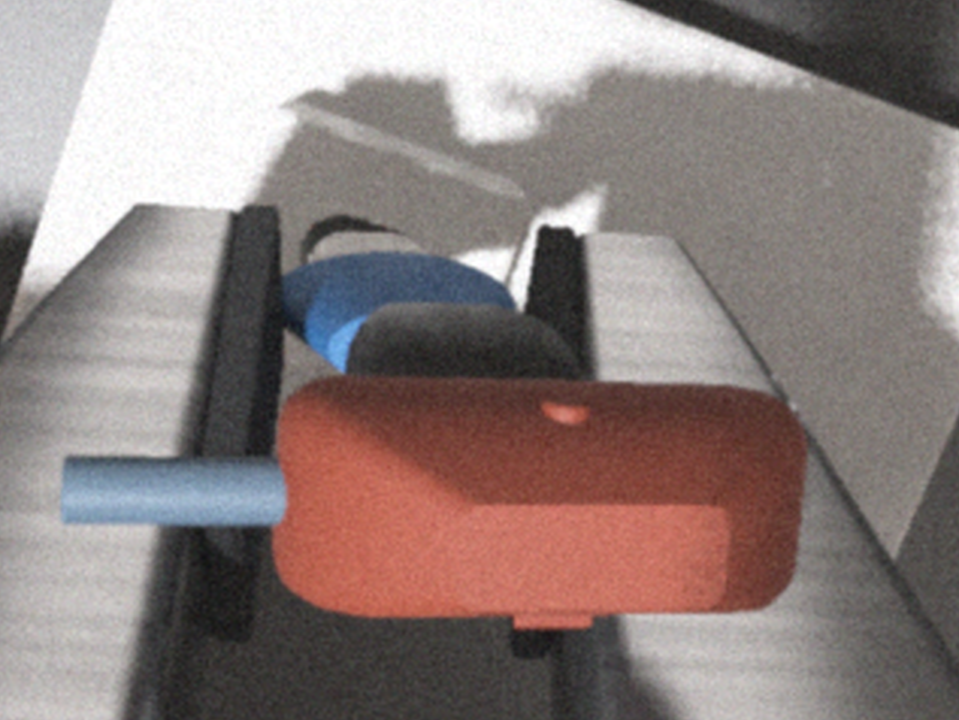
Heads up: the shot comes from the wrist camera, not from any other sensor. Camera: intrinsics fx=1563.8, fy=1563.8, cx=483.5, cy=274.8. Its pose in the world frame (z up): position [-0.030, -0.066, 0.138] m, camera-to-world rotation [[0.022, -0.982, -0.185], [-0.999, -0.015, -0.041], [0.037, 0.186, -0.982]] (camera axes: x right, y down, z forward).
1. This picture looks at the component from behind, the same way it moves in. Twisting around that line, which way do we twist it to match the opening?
Clockwise.
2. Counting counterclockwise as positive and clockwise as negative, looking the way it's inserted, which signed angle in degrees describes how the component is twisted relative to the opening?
16.4°
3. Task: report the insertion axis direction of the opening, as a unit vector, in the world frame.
[0.00, 0.00, -1.00]
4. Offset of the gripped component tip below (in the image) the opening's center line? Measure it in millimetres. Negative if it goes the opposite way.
-1
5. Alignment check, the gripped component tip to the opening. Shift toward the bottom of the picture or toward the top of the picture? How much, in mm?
1 mm down
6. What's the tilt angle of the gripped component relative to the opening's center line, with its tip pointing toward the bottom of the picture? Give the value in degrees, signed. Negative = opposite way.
0.8
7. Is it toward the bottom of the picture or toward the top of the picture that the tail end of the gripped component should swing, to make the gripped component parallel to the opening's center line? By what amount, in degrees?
0.8 degrees down
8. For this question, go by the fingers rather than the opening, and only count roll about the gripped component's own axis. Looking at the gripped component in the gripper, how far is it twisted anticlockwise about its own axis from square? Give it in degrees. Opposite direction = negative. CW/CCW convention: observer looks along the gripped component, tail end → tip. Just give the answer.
0.1
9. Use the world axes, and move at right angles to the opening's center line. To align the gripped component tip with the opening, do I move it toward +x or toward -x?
-x
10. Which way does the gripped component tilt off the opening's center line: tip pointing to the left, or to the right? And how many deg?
9.6 degrees left
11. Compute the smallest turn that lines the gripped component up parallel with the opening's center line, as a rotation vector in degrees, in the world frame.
[-10, -1, 0]
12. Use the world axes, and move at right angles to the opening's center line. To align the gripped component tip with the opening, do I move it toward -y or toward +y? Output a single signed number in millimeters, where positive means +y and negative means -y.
0
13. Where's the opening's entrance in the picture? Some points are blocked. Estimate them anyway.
(362, 265)
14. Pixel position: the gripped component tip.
(364, 267)
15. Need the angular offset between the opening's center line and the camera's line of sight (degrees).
10.6
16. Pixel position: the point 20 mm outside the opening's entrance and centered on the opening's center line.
(349, 324)
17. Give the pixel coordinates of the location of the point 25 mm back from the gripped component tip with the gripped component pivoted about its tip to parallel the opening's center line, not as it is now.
(346, 354)
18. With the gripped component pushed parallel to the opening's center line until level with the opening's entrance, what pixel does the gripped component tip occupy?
(368, 246)
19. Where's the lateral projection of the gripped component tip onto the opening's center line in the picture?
(357, 288)
